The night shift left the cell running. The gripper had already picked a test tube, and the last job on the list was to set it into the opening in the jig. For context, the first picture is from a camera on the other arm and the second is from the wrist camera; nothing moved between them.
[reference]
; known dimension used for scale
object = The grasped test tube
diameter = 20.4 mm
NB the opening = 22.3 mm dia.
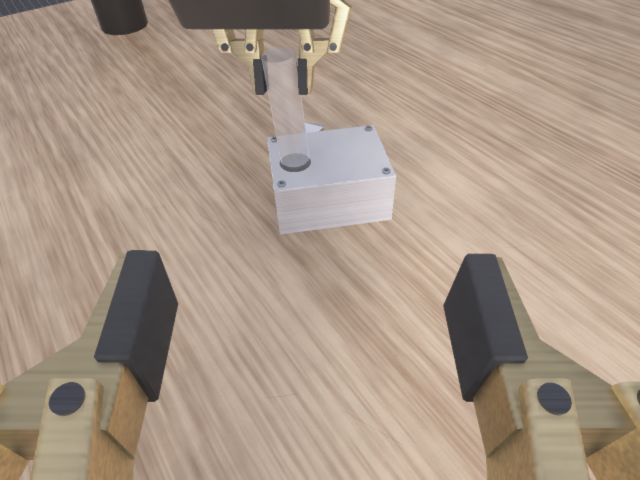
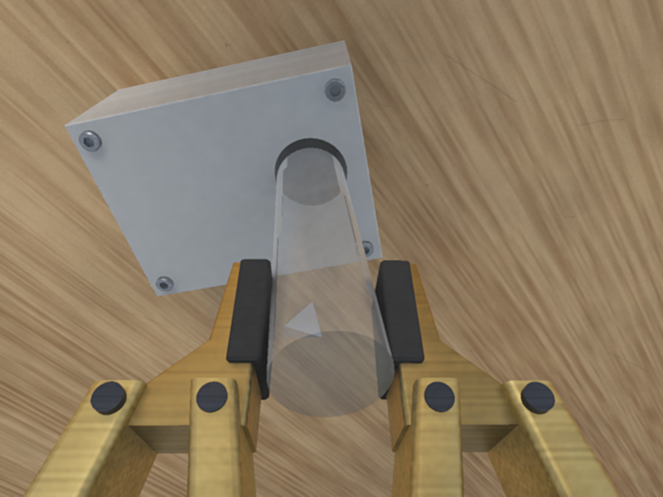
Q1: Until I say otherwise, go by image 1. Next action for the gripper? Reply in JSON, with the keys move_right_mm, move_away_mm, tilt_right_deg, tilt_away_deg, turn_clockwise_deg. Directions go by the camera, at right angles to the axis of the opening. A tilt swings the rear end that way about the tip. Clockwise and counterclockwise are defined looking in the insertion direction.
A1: {"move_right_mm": -0.2, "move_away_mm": -1.0, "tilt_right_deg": 4, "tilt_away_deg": 0, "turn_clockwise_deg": 0}
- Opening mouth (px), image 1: (295, 162)
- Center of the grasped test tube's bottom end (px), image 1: (295, 159)
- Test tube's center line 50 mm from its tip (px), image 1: (284, 94)
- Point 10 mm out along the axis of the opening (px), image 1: (294, 150)
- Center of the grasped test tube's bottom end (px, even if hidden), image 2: (310, 178)
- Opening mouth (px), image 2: (311, 173)
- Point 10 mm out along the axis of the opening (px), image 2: (310, 187)
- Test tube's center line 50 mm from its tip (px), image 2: (321, 278)
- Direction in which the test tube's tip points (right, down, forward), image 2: [-0.08, -0.55, 0.83]
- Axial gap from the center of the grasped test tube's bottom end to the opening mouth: 1.9 mm
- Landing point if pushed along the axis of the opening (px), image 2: (310, 176)
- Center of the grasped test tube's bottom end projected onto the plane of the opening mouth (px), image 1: (295, 161)
